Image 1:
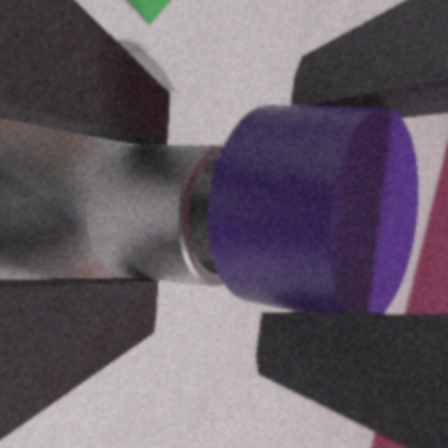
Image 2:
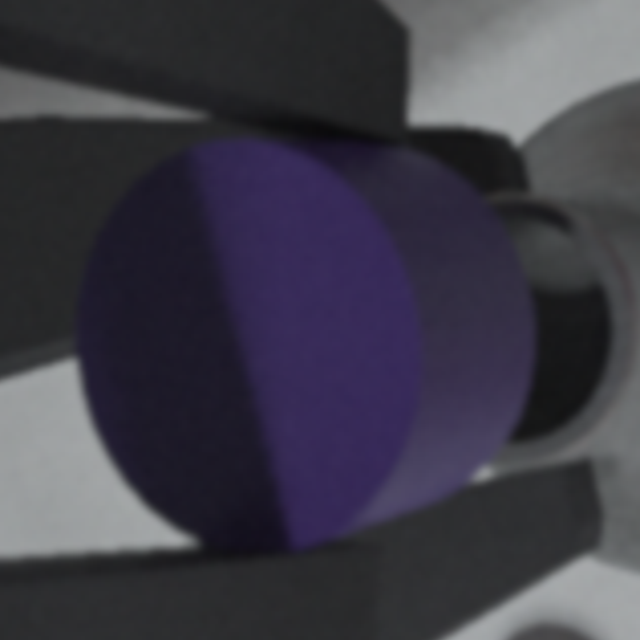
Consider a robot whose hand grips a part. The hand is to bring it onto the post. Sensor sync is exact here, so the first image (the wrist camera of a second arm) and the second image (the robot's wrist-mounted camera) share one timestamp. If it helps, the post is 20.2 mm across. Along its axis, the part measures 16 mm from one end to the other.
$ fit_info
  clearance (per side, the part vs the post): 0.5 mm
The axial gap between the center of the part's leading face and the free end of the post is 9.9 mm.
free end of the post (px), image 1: x=222, y=215
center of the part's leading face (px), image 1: x=263, y=204
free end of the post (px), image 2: x=509, y=331
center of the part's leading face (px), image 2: x=371, y=329
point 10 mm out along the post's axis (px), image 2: x=444, y=332
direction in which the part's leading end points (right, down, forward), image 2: [0.41, -0.08, 0.91]
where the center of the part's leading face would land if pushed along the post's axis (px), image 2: x=439, y=327
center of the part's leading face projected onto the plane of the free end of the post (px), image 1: x=200, y=201
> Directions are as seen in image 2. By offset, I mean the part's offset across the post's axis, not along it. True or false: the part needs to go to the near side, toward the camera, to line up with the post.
True
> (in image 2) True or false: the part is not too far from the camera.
False
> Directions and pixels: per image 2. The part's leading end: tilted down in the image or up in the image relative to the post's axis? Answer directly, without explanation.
up
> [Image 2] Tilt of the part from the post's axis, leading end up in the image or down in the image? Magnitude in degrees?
up, 4 degrees
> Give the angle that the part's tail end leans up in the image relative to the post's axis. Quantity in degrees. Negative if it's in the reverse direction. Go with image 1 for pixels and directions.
-4
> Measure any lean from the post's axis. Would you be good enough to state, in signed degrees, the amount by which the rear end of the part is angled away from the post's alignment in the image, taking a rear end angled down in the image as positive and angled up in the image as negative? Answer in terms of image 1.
+4°
